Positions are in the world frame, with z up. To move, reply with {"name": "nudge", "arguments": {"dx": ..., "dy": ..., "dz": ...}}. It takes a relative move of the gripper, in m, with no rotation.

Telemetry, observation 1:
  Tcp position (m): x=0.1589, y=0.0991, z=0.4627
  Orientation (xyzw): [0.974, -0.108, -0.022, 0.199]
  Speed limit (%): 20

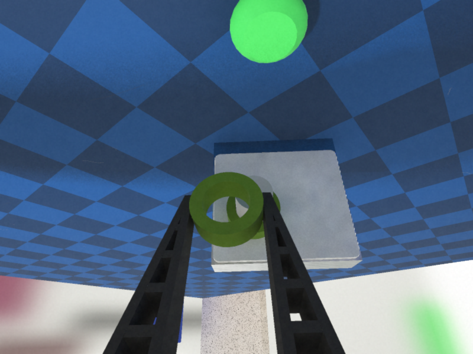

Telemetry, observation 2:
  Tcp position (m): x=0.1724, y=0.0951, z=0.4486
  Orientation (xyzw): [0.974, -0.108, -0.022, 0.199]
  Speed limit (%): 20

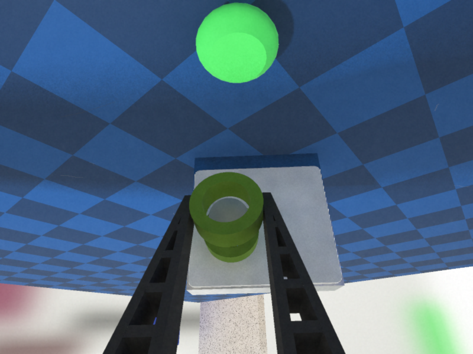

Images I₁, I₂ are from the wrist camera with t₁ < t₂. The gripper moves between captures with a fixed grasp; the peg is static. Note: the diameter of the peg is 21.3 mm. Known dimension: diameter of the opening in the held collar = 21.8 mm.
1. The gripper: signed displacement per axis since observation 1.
x=0.0135, y=-0.0040, z=-0.0141
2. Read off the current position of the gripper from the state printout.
x=0.1724, y=0.0951, z=0.4486
